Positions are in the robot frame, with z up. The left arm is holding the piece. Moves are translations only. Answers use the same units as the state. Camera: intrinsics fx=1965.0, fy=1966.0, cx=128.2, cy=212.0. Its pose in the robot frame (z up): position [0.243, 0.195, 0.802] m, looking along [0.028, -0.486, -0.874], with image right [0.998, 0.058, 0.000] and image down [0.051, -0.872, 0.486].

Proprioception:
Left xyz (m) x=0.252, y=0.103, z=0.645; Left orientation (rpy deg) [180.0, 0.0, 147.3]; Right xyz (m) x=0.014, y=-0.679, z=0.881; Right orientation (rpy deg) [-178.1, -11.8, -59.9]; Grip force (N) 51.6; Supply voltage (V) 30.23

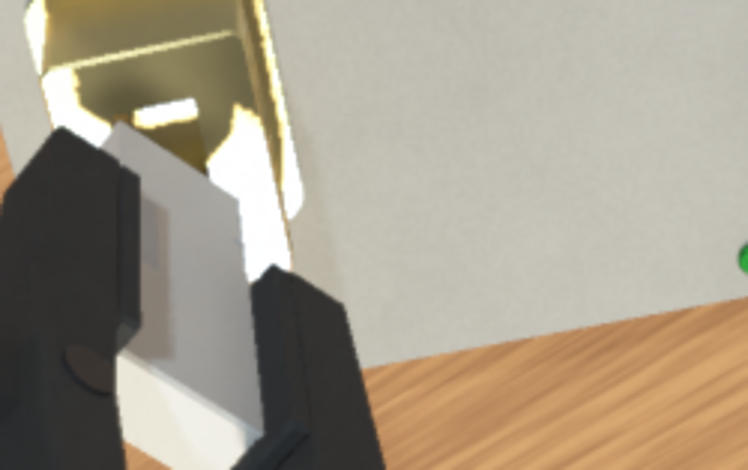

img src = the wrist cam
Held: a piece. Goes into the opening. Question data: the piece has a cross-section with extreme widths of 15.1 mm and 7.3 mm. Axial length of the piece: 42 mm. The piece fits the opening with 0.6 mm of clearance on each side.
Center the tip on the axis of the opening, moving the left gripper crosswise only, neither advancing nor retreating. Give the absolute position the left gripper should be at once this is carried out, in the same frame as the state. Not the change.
x=0.253, y=0.101, z=0.645
